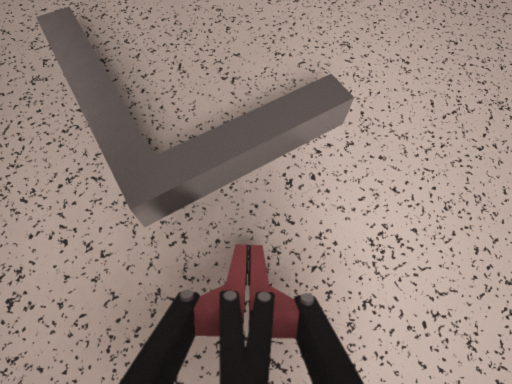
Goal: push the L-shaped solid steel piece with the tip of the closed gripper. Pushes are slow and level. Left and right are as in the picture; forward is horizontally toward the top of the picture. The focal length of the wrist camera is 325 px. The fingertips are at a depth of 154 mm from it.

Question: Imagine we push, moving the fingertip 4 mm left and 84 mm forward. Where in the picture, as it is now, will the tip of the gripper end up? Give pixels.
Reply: (243, 115)

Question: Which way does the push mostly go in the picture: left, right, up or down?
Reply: up

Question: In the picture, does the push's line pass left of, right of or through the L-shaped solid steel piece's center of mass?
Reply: Right of it

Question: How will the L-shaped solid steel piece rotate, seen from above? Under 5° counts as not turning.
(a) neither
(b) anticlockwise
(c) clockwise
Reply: b
